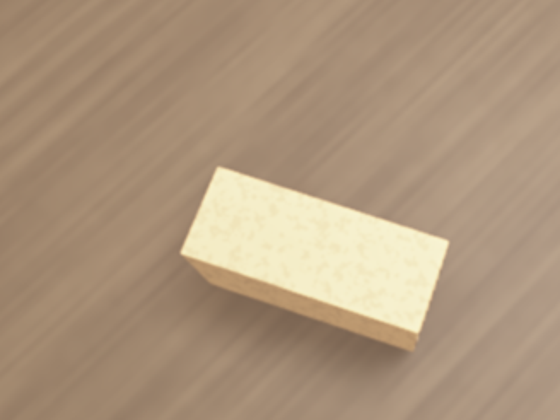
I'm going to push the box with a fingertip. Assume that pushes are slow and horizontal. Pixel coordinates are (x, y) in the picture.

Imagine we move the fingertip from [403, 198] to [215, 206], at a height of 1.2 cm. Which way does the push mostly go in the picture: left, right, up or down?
left

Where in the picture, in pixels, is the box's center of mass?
[320, 264]

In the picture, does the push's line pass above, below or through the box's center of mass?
Above it

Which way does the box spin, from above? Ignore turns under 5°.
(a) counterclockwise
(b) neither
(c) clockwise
a
